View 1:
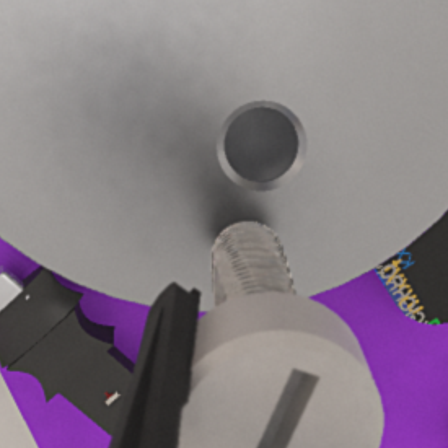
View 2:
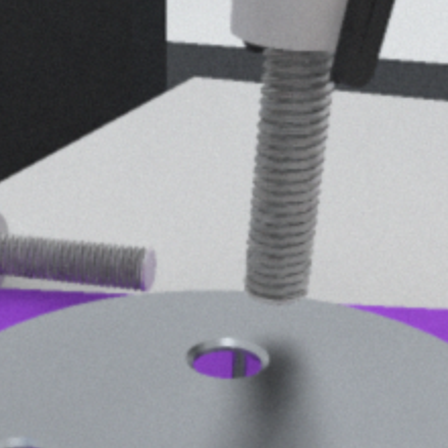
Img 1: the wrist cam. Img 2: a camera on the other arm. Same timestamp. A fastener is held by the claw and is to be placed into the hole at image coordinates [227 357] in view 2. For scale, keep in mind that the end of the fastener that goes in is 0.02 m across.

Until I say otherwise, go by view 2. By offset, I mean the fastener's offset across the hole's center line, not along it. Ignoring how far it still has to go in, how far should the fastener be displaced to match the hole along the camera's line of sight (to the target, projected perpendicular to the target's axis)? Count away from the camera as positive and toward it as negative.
-23.3 mm

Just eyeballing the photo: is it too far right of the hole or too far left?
It's too far right.

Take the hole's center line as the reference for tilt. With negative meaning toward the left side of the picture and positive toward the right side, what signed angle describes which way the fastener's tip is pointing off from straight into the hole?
-2.4°

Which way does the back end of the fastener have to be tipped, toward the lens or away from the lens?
Away from the lens

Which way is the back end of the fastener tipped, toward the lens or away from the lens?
Toward the lens

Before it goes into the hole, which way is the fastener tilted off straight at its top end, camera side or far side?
Camera side
